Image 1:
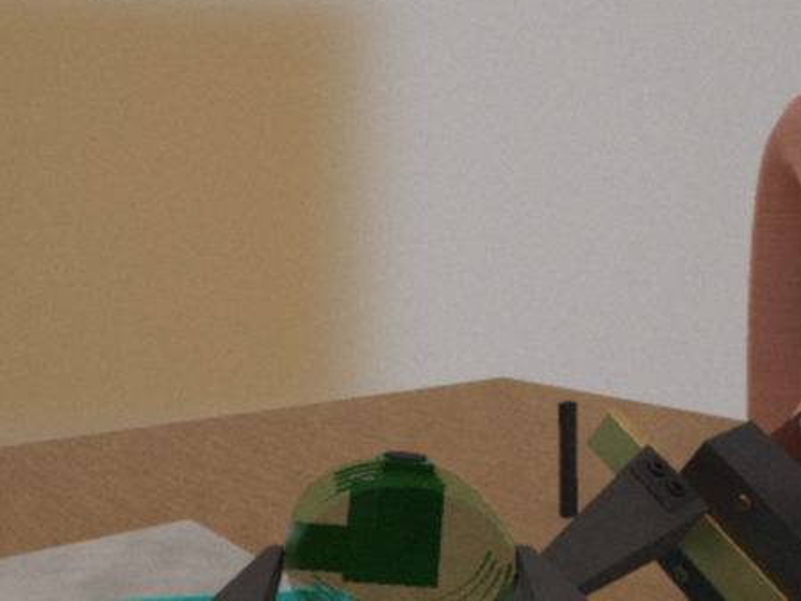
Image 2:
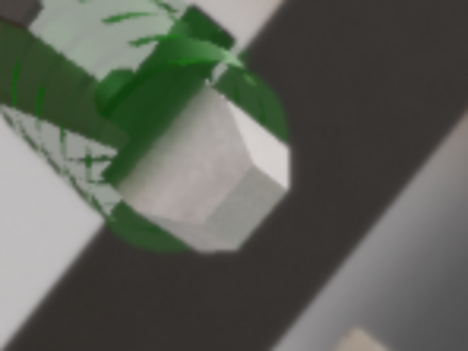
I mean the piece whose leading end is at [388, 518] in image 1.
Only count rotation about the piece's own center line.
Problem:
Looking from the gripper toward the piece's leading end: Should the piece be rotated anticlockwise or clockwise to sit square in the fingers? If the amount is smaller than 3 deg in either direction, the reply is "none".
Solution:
anticlockwise
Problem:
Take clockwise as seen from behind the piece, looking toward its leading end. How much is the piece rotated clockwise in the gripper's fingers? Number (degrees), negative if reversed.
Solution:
5
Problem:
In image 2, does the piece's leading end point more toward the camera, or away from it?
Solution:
toward
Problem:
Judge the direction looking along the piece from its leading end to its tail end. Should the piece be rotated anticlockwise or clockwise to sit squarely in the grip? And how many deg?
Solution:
clockwise, 5 deg
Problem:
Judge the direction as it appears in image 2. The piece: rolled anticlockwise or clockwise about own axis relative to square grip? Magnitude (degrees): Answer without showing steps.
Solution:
anticlockwise, 5 deg
